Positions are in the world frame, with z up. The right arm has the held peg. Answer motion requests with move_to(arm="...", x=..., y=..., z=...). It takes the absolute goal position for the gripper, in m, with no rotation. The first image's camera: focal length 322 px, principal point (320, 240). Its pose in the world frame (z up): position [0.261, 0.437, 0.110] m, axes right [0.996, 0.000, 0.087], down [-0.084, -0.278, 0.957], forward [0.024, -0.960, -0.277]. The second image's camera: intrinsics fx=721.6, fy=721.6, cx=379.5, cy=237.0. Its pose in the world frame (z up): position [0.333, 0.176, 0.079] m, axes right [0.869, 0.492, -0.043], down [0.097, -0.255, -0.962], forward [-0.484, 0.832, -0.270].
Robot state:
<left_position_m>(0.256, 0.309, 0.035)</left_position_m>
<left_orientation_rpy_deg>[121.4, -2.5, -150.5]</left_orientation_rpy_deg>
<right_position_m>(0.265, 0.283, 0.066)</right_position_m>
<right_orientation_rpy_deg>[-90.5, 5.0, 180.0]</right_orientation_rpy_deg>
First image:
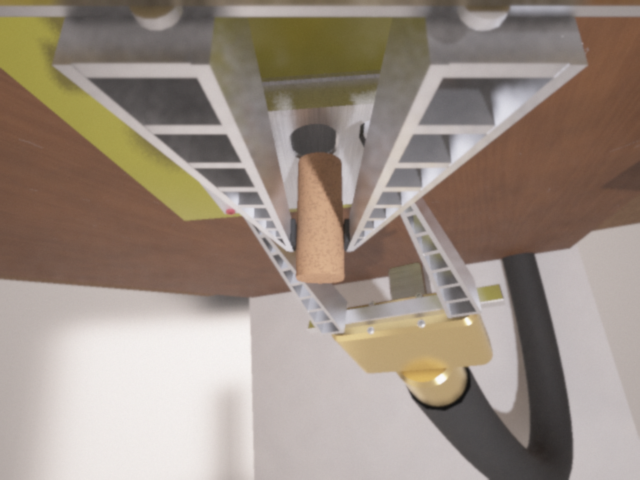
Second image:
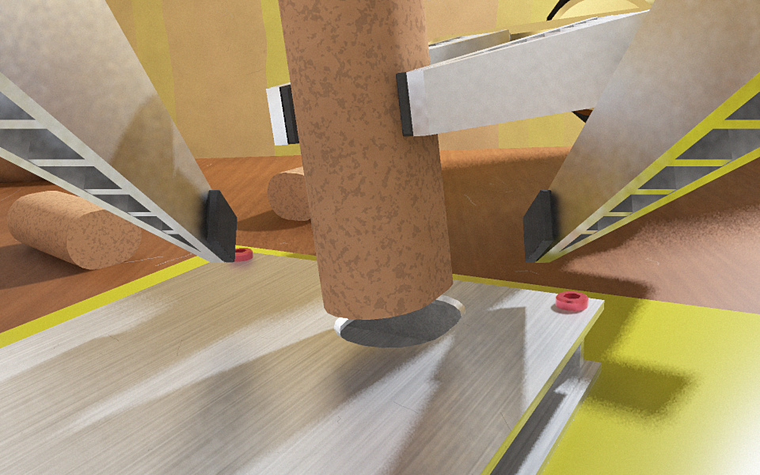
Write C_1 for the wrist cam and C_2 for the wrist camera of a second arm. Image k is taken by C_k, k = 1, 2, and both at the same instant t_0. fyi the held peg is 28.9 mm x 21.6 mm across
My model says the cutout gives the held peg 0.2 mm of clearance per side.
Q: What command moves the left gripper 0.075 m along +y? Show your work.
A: Now at (0.256, 0.309, 0.035)
Move by (0.000, 0.075, 0.000)
x: 0.256 + 0.000 = 0.256
y: 0.309 + 0.075 = 0.384
z: 0.035 + 0.000 = 0.035
Final answer: move_to(arm="left", x=0.256, y=0.384, z=0.035)
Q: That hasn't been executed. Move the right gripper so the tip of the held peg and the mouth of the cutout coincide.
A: move_to(arm="right", x=0.263, y=0.291, z=0.058)
